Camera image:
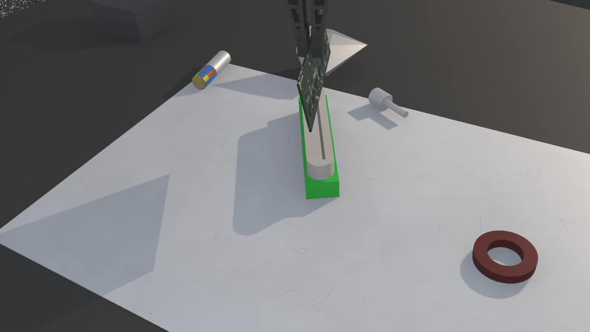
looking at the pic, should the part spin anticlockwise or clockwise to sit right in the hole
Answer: anticlockwise
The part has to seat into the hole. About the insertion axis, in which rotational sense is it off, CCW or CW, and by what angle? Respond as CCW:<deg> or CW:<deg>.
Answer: CW:13
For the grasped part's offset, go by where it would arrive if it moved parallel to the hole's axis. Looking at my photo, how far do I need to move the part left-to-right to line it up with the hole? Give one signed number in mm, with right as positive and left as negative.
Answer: -2.1 mm
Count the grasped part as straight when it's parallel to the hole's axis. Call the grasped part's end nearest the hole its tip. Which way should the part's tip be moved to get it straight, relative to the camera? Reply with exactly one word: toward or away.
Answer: toward
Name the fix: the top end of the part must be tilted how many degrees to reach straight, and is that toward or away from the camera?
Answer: 5 degrees away from the camera
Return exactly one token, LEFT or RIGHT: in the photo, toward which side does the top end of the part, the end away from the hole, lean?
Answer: LEFT
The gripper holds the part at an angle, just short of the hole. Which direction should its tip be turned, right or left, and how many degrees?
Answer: Left, 8 degrees
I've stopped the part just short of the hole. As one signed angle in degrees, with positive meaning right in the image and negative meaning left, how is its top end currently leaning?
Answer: -8°
